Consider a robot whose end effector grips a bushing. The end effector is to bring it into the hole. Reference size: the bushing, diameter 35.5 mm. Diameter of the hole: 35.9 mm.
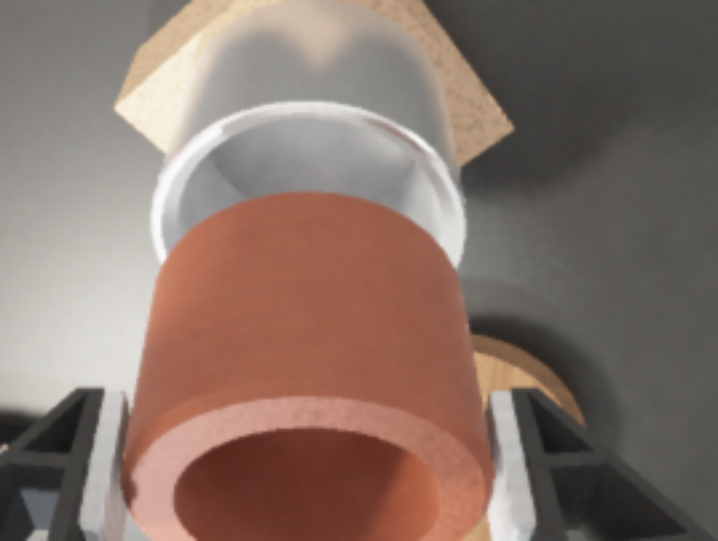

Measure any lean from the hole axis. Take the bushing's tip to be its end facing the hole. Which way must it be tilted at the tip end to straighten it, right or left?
right

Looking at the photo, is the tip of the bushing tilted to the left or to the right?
To the left.

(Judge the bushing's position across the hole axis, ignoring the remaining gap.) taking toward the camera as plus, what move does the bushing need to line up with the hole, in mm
-4 mm

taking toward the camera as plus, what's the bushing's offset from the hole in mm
+4 mm

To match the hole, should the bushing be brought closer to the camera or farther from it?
Farther
